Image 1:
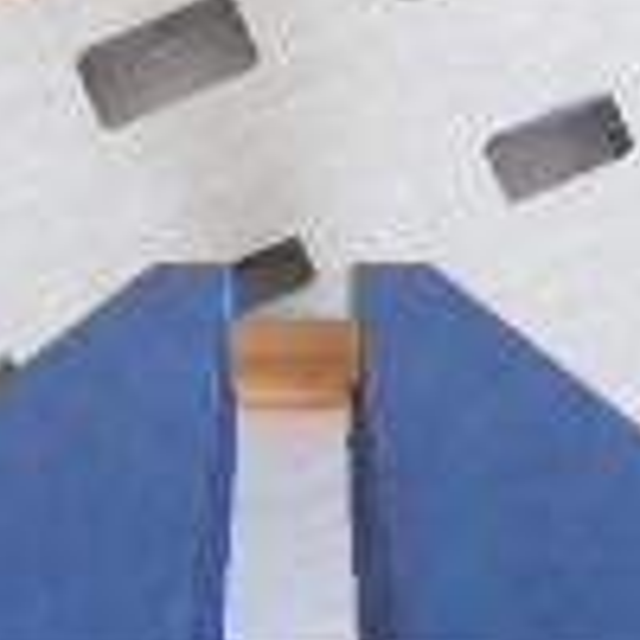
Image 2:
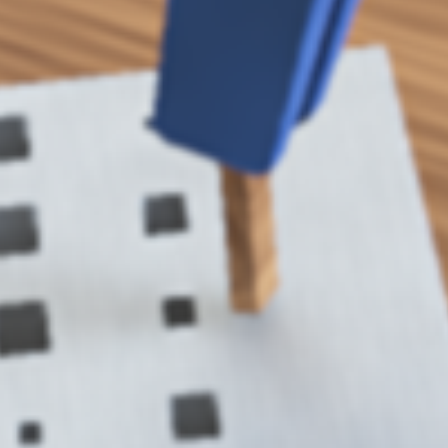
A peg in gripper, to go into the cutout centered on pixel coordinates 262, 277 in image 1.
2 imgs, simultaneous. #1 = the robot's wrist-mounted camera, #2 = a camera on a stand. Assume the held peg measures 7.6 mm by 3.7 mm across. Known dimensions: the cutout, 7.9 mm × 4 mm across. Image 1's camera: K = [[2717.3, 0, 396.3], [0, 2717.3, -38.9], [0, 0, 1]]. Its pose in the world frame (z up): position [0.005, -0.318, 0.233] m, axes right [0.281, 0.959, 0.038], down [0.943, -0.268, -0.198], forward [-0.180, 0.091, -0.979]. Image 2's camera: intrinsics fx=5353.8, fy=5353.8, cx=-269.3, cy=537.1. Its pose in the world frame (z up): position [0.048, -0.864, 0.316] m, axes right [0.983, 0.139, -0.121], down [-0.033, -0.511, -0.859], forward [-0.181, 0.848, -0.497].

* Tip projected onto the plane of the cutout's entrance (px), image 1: (292, 390)
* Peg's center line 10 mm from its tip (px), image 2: (248, 222)
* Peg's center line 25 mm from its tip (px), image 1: (292, 373)
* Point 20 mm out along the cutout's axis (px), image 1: (259, 253)
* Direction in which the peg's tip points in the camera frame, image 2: [0.12, 0.86, 0.50]
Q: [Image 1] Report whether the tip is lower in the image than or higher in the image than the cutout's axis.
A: Lower
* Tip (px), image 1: (292, 390)
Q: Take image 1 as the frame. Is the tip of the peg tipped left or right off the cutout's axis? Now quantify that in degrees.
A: 0 degrees
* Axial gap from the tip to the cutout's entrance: 1 mm
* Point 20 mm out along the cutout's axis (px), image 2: (165, 158)
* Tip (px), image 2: (255, 299)
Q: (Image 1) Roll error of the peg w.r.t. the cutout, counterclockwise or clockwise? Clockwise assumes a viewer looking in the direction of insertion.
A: Clockwise
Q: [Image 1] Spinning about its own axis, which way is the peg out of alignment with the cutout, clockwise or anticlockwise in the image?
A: It's out clockwise.
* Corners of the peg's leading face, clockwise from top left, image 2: (251, 282), (280, 285), (259, 315), (229, 313)
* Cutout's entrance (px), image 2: (179, 311)
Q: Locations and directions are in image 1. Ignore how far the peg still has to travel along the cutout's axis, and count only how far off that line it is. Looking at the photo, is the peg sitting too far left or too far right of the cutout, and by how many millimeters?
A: Too far right, 2 mm
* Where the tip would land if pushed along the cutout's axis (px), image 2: (256, 309)
